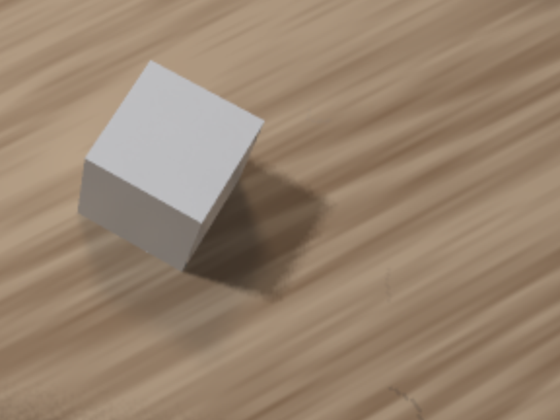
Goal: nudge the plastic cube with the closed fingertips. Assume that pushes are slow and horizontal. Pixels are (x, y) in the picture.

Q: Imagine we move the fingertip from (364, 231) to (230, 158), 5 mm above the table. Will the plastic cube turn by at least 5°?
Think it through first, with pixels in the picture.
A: In the picture, it goes mostly left.
The center of mass is at (166, 168). Projected to the push's height, it's at (162, 182).
The push's line passes above the center of mass.
Pushing left, above the center of mass, turns it counterclockwise.
Answer: Yes.
